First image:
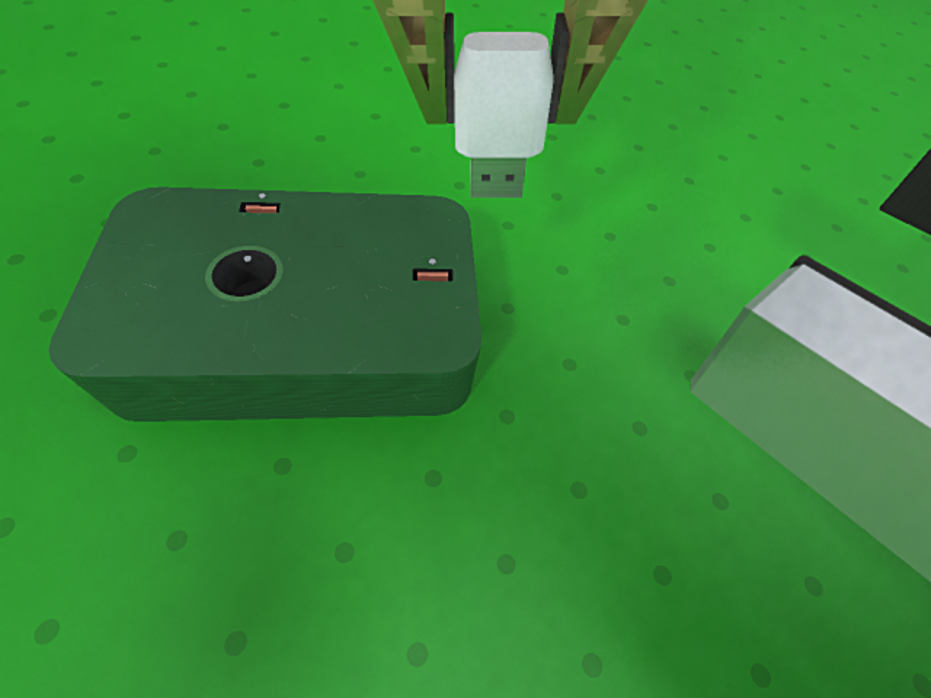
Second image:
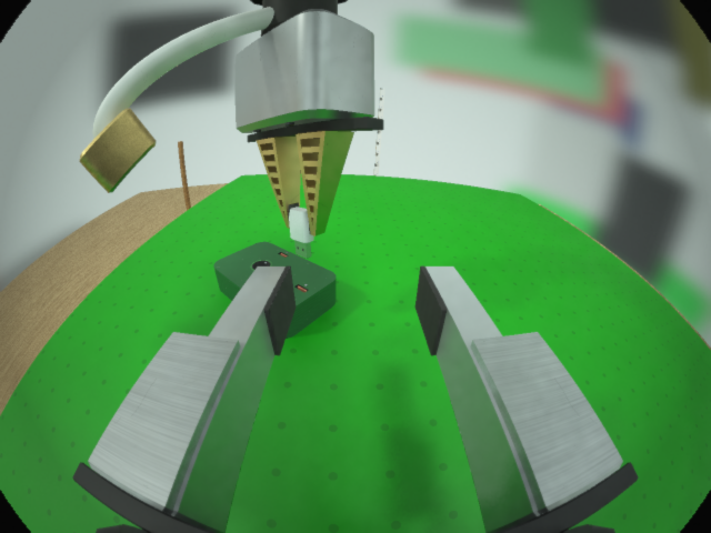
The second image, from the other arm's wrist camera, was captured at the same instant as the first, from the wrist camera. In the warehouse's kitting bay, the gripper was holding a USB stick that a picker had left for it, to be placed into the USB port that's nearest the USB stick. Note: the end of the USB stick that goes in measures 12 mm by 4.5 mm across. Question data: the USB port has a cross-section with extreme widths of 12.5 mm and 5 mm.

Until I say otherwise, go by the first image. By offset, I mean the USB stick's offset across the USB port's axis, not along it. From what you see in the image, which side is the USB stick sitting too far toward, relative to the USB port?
The right
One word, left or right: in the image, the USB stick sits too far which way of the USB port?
right
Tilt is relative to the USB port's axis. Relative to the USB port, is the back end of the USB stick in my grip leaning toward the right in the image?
No
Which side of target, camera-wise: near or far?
Near.
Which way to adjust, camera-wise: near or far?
Far.
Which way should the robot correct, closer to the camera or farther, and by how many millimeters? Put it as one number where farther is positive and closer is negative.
+6 mm
